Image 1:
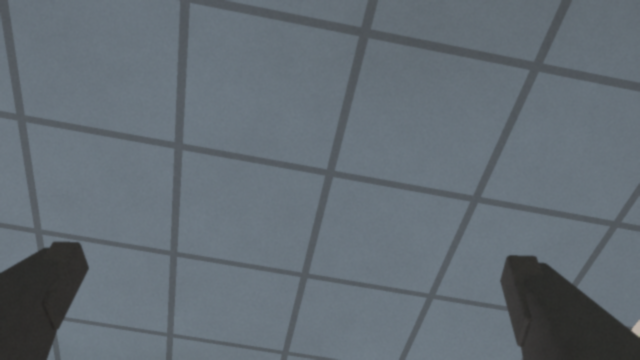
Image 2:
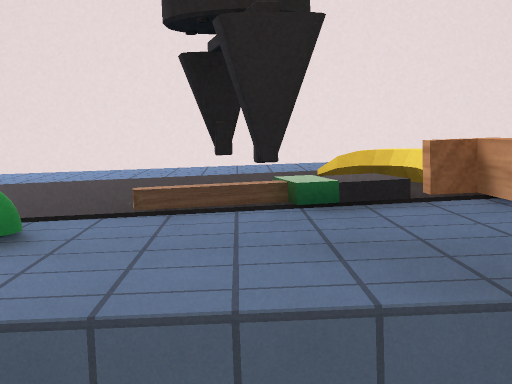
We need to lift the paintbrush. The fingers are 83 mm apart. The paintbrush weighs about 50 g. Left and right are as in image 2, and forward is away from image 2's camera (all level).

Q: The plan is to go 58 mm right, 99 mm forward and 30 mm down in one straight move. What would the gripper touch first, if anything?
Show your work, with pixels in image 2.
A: Path of the gripper's tip: [241, 158] to [351, 200]
Height above the table: 33 mm to 3 mm
After 83 mm, a finger hits the paintbrush at [300, 182].
Answer: The paintbrush
